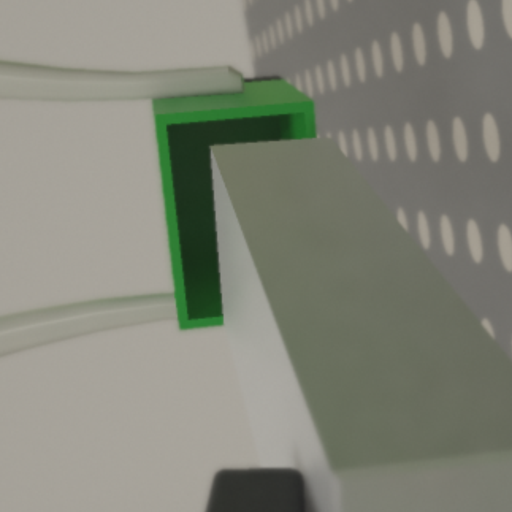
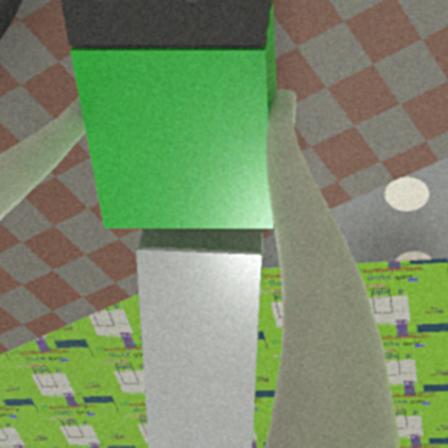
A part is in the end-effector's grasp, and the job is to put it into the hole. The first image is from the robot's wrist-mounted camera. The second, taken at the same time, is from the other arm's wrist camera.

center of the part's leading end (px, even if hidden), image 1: [275, 231]
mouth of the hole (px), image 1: [245, 217]
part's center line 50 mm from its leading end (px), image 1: [332, 353]
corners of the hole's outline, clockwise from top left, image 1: [166, 124], [304, 112], [320, 305], [188, 320]
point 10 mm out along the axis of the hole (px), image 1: [251, 230]
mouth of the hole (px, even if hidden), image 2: [197, 192]
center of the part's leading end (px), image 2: [203, 224]
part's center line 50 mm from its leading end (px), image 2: [203, 371]
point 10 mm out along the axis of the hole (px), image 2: [201, 228]
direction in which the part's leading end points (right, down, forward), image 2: [0.08, -0.85, -0.52]
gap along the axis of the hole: 11.9 mm
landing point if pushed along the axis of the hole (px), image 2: [198, 182]
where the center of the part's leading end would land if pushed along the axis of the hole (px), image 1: [267, 216]
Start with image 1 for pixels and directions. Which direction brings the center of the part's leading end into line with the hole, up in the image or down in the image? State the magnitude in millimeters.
down, 0.1 mm
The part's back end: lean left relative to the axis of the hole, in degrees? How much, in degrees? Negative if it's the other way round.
-1.0
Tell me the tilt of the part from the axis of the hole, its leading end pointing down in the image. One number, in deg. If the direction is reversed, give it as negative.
-4.6
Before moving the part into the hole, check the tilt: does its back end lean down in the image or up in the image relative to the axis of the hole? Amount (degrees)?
down, 4.6°
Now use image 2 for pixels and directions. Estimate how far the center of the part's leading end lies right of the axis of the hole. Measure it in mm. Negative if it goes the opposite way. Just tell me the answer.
+0.6
